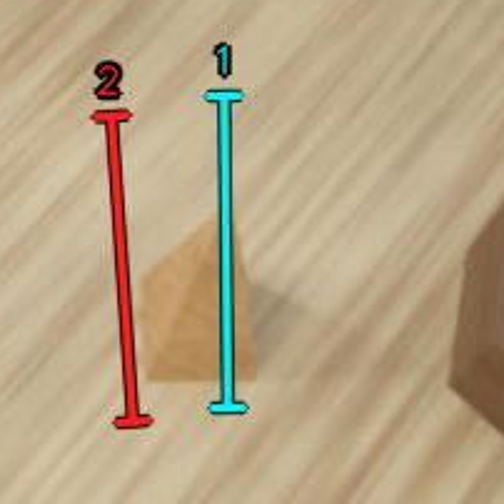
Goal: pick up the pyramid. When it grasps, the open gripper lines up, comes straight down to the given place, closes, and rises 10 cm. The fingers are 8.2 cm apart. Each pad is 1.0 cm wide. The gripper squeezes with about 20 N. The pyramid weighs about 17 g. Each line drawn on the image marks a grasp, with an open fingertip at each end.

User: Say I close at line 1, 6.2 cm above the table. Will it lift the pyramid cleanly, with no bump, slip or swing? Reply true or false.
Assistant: true
